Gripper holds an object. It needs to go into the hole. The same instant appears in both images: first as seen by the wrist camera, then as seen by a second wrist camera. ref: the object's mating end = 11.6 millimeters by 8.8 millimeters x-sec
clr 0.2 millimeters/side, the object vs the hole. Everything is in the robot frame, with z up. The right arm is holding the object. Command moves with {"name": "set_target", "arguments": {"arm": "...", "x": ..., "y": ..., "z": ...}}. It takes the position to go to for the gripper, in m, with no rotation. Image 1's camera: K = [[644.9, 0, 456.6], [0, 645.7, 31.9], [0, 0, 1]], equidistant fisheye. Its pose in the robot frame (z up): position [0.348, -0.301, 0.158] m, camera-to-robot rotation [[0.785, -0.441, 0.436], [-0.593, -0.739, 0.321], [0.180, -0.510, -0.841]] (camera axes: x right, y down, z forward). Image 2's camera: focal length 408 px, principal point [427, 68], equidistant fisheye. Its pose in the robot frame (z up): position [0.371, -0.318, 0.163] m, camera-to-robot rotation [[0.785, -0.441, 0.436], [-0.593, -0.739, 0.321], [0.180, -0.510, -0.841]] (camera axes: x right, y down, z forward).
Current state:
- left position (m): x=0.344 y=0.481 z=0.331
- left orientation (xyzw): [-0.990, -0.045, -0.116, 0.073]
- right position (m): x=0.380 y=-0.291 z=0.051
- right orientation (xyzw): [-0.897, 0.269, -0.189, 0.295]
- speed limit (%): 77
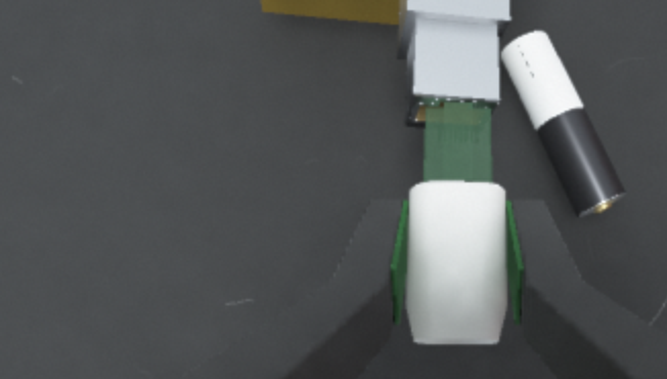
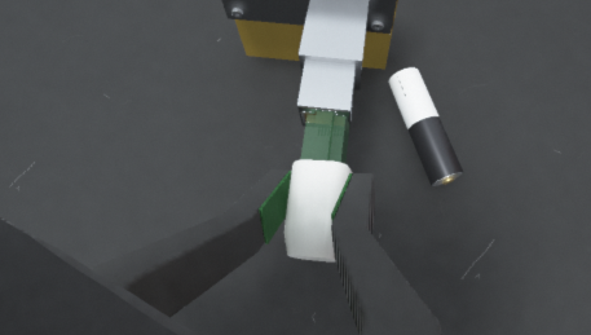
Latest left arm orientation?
[-0.990, -0.045, -0.116, 0.073]

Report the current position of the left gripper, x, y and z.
x=0.344 y=0.481 z=0.331

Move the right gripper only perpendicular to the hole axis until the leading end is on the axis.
{"name": "set_target", "arguments": {"arm": "right", "x": 0.379, "y": -0.290, "z": 0.050}}
